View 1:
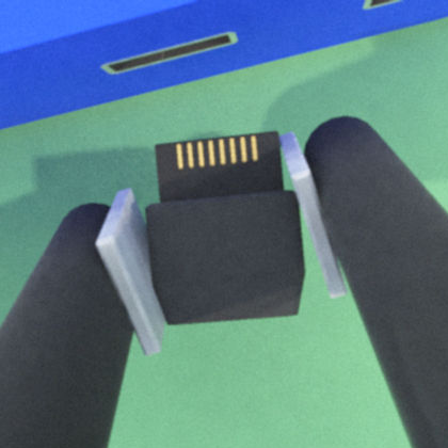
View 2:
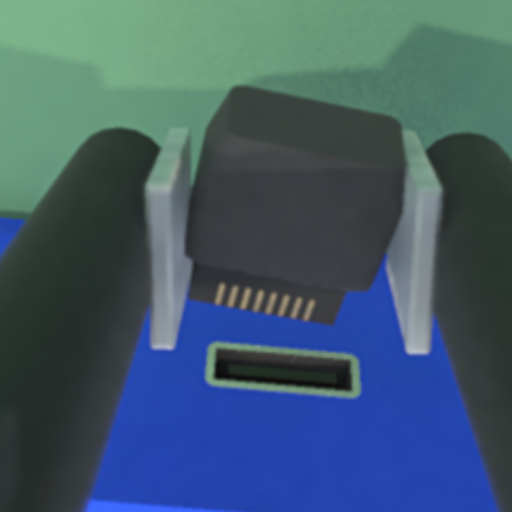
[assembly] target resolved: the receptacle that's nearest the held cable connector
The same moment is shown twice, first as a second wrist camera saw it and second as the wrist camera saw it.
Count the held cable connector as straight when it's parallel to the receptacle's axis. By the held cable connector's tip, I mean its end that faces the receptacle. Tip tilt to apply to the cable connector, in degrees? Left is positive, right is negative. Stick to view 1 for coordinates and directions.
+7°
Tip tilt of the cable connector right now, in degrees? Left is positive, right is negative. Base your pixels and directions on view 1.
-7°
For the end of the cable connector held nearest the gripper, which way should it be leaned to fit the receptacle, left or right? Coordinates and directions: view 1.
right
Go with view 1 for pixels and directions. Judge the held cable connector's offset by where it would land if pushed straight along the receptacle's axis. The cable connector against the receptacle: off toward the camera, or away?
toward the camera
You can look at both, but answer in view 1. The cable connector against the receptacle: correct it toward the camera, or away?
away
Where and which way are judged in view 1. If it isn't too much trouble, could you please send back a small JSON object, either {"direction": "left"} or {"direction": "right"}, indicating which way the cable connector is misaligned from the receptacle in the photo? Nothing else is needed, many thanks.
{"direction": "right"}
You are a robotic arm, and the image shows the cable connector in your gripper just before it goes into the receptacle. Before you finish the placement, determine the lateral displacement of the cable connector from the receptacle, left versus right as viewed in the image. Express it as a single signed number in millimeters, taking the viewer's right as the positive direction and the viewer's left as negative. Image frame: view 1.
+4.2 mm
